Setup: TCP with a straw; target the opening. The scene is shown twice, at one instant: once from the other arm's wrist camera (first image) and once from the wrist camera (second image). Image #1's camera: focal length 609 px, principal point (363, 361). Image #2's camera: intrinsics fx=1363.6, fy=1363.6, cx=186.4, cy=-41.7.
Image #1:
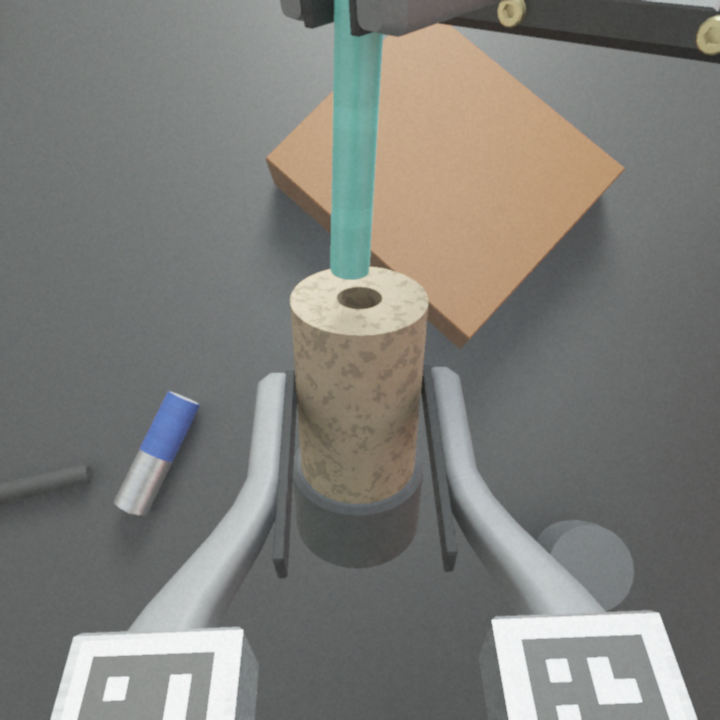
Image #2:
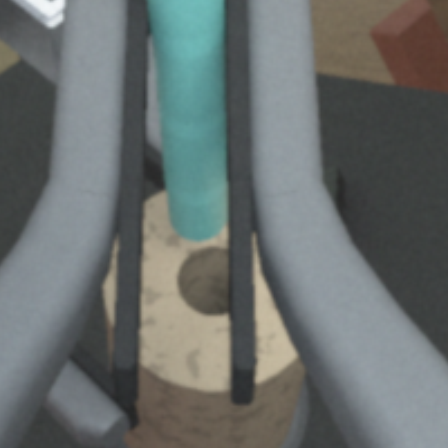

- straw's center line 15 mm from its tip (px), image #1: (354, 151)
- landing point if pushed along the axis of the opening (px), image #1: (349, 310)
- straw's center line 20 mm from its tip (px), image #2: (191, 94)
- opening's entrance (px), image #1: (359, 297)
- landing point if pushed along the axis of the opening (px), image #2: (196, 243)
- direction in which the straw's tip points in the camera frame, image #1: [-0.05, 0.79, 0.61]
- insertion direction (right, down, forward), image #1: [-0.01, 0.81, 0.58]
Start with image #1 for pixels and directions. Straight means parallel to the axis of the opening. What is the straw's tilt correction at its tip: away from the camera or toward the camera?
The tip needs 2° toward the camera.
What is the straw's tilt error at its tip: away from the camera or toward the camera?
The tip is off by 2° away from the camera.
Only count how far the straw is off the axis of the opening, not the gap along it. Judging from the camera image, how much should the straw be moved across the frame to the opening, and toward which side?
1 mm toward the right
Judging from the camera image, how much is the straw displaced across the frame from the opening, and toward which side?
1 mm toward the left
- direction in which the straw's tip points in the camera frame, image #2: [0.03, 0.58, 0.82]
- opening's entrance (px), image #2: (213, 280)
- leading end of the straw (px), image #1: (349, 270)
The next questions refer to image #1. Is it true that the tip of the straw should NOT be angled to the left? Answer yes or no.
yes
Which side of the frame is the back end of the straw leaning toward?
Right
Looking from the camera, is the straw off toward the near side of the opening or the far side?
Near side
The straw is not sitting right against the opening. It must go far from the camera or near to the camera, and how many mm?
Far from the camera, by 4 mm.
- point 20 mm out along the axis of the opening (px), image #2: (222, 176)
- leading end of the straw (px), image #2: (198, 214)
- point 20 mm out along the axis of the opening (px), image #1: (360, 149)
